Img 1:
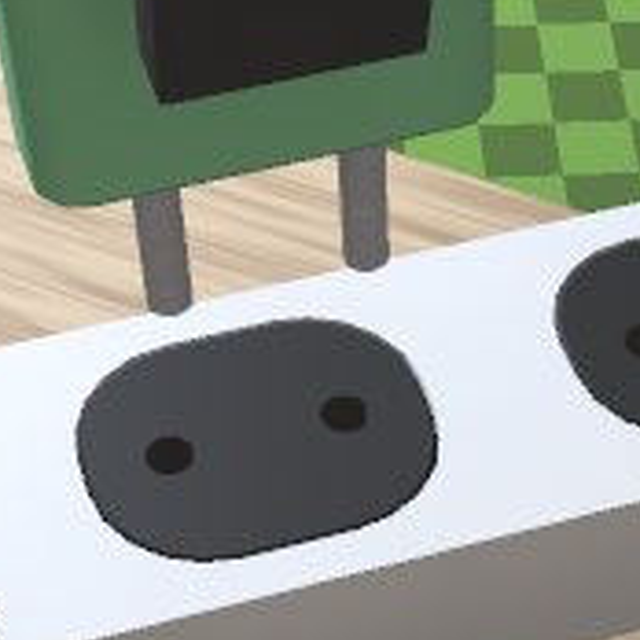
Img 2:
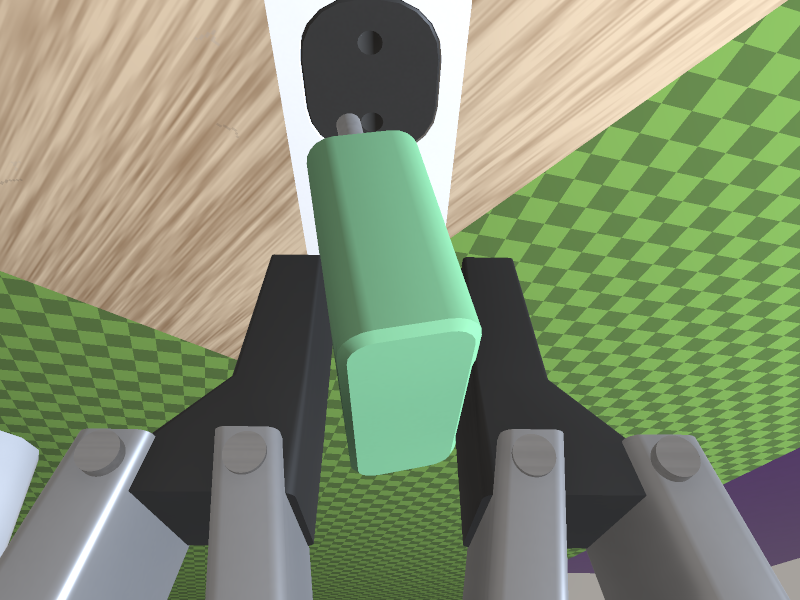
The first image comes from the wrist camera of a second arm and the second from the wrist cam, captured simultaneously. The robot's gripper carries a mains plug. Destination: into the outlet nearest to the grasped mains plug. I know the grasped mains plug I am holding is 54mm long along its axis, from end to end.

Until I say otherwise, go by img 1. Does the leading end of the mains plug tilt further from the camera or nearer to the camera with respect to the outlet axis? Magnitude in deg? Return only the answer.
nearer, 8.8°
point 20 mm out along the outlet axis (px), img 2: x=371, y=141
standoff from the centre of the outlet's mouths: 26.1 mm
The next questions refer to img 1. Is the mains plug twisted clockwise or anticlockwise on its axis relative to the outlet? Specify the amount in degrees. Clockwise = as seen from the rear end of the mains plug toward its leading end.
clockwise, 0.1°
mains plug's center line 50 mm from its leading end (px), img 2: x=402, y=393
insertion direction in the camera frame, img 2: [-0.04, -0.80, 0.61]
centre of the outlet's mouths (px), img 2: x=371, y=84
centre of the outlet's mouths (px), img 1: x=257, y=434
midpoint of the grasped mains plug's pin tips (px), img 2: x=350, y=165
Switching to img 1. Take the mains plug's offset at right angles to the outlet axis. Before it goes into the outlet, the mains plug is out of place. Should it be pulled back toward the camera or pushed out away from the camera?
Pushed out
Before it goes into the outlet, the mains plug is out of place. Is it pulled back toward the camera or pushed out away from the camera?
Pulled back
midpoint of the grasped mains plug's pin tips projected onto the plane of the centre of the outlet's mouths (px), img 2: x=352, y=88
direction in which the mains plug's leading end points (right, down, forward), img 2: [-0.20, -0.78, 0.59]
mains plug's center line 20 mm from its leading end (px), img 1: x=252, y=97
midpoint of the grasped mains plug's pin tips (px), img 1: x=269, y=283
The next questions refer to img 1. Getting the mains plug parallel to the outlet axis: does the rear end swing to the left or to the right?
right
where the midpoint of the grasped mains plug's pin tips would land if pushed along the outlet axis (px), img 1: x=275, y=461
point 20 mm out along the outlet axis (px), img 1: x=251, y=300
